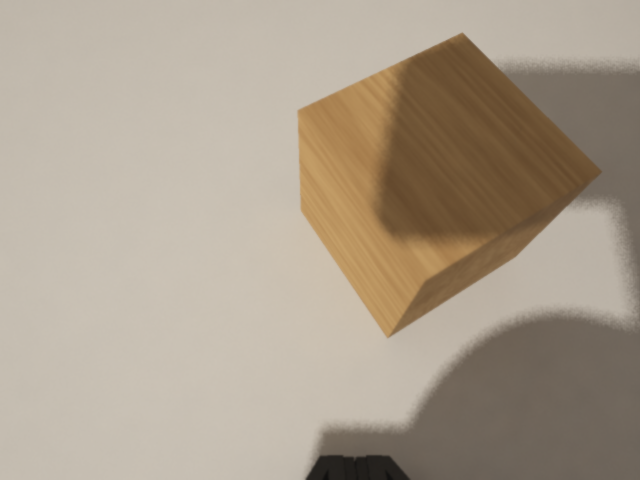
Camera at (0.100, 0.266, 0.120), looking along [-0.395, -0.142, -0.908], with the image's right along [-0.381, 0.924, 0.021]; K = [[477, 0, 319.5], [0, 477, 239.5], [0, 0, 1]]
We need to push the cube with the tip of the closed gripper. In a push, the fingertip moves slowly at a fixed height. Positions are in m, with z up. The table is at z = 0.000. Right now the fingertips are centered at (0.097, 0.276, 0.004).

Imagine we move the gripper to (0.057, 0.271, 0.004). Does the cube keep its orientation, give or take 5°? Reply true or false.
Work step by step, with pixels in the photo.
The push goes from (354, 463) to (391, 293).
In the photo, it goes mostly up.
The center of mass is at (422, 194). Projected to the push's height, it's at (409, 226).
The push's line passes through the center of mass.
Pushing up, through the center of mass, slides it with almost no turn.
Answer: true

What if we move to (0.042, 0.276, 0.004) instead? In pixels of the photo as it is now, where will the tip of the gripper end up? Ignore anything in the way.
(428, 250)
